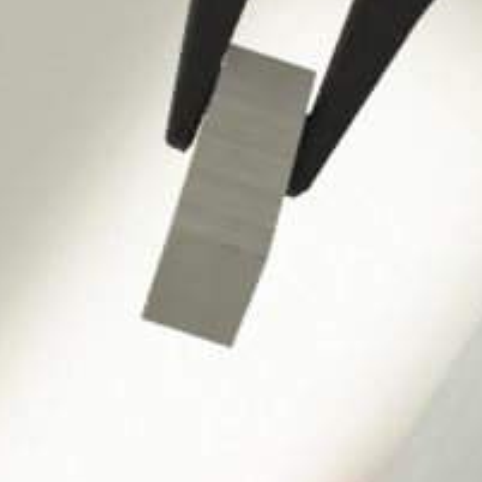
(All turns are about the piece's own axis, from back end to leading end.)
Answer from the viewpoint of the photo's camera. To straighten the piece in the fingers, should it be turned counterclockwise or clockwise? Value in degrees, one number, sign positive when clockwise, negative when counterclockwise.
7
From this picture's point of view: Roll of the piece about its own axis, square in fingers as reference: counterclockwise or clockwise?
Counterclockwise
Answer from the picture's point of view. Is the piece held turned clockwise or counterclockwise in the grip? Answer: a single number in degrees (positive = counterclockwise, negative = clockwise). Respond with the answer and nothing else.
7
